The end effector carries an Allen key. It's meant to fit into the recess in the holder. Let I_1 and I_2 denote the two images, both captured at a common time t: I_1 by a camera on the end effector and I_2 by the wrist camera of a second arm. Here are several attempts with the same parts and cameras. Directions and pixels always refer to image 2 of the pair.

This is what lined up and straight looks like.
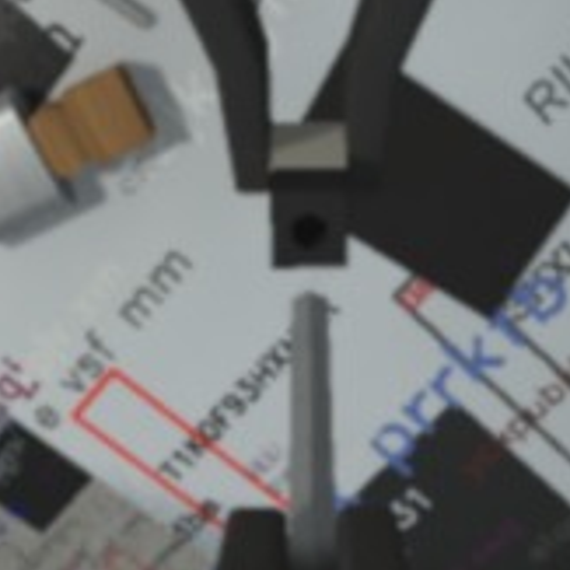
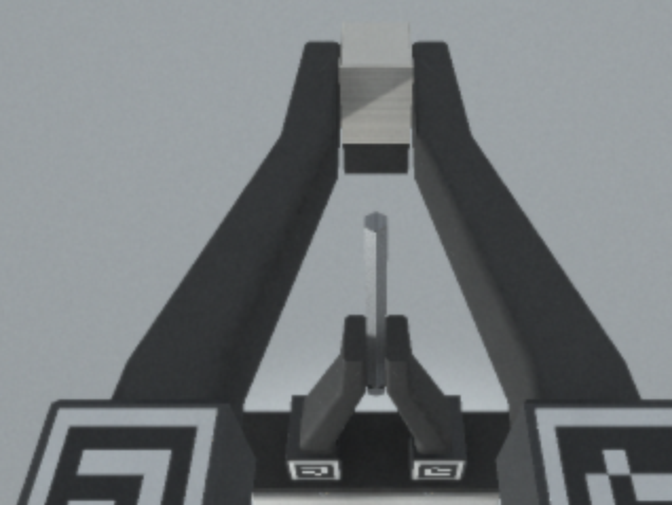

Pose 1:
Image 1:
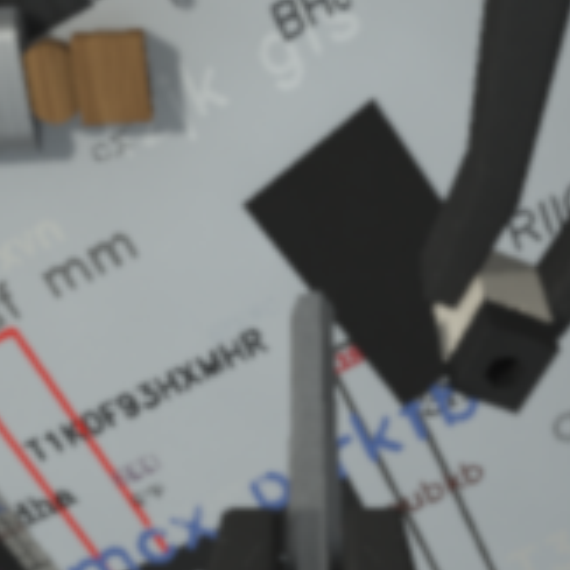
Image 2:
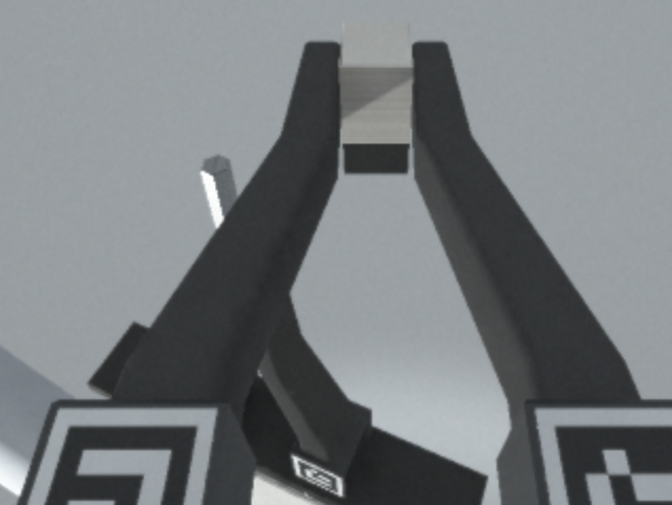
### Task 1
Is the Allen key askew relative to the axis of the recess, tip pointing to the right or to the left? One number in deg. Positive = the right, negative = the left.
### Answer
0
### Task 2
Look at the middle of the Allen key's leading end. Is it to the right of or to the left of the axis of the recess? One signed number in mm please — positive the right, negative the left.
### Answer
-30.4
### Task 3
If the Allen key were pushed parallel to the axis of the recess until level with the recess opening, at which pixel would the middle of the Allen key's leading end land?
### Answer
(212, 154)

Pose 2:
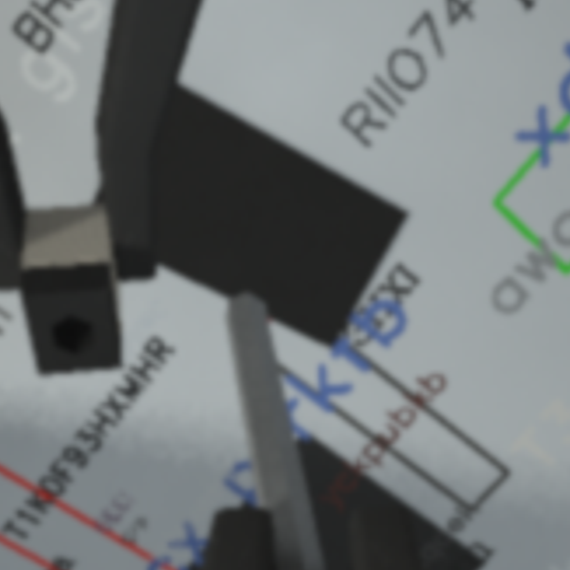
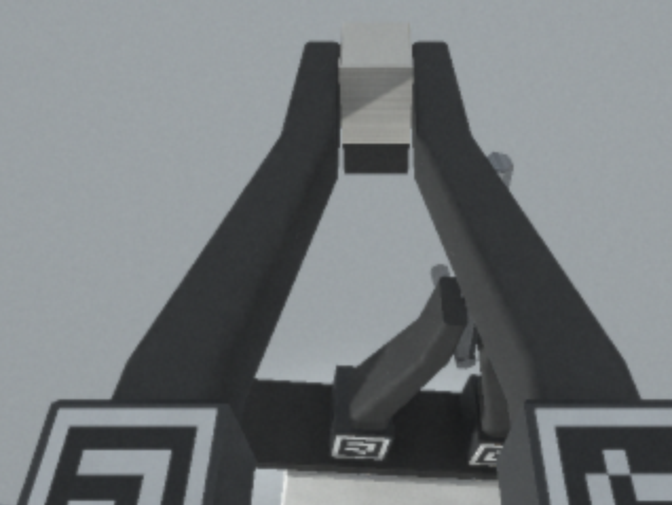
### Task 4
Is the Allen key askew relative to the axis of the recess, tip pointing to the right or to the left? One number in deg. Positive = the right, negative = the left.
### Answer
0
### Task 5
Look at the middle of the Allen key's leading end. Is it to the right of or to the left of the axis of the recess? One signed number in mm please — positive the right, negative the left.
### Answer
23.1
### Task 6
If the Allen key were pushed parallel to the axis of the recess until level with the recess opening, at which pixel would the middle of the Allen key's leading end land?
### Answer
(499, 158)

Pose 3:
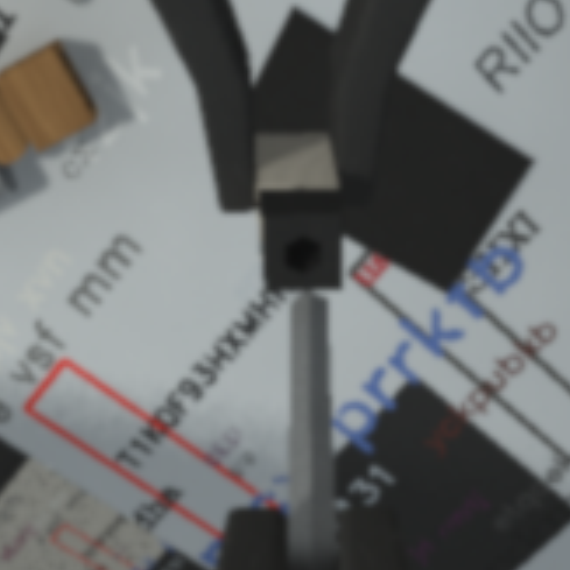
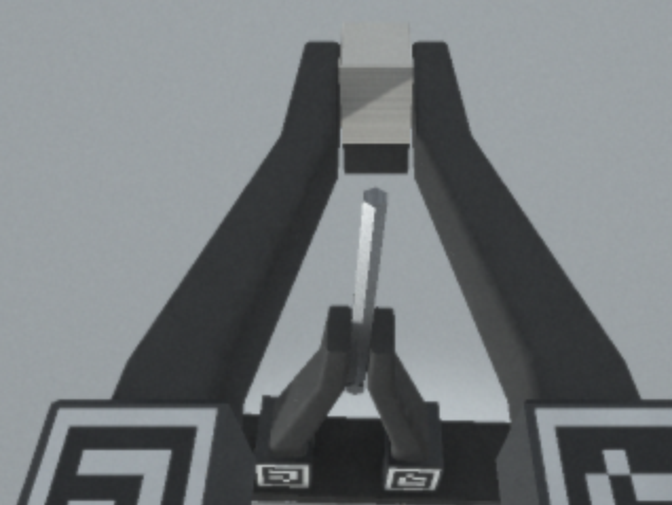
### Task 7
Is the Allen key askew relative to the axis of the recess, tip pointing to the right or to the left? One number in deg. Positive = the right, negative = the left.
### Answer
4
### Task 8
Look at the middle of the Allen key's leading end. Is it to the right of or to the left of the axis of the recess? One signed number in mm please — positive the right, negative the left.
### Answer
-0.1
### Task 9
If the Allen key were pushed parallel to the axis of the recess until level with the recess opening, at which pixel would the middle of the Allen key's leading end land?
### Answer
(375, 150)
